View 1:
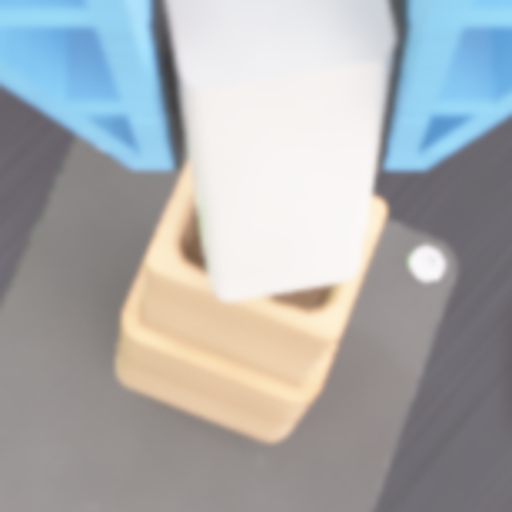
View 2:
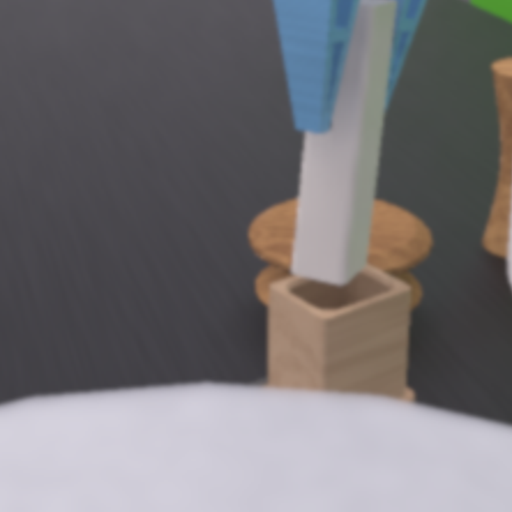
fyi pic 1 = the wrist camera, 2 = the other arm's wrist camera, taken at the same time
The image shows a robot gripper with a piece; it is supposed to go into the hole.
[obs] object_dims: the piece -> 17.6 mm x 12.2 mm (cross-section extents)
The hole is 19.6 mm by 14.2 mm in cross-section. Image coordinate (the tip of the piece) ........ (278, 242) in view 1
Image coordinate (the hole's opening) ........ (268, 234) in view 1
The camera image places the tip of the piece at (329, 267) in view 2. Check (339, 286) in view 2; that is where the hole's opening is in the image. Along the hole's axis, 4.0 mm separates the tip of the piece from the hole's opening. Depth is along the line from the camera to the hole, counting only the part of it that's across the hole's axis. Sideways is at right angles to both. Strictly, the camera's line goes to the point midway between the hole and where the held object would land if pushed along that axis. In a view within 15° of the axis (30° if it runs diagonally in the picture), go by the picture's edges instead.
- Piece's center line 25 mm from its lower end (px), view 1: (278, 162)
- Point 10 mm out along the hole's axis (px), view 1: (279, 206)
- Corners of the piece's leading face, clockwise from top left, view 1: (196, 207), (341, 182), (361, 277), (213, 303)
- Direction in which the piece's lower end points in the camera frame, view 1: [0.00, 0.27, 0.96]
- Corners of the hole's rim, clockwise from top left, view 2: (283, 286), (352, 263), (396, 286), (325, 311)
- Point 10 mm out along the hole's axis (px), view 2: (341, 243)
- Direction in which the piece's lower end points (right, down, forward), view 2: [-0.08, 0.97, 0.21]
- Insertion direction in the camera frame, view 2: [0.00, 0.95, 0.31]
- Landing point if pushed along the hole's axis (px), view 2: (329, 284)
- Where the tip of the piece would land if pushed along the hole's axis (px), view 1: (274, 252)

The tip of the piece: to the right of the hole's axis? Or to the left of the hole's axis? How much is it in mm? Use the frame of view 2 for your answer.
2 mm left

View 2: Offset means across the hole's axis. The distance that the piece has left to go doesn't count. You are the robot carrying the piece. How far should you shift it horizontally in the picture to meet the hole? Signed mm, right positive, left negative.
+2 mm

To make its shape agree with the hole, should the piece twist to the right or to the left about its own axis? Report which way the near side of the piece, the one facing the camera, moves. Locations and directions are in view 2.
Left

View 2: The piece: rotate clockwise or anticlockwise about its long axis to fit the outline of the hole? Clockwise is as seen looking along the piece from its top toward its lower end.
Clockwise

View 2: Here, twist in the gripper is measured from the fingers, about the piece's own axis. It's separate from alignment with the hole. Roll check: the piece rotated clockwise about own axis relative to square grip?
No

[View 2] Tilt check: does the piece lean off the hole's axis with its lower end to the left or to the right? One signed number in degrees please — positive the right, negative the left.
-4

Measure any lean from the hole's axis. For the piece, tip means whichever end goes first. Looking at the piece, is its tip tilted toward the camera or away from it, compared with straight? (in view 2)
toward

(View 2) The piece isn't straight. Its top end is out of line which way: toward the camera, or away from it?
away
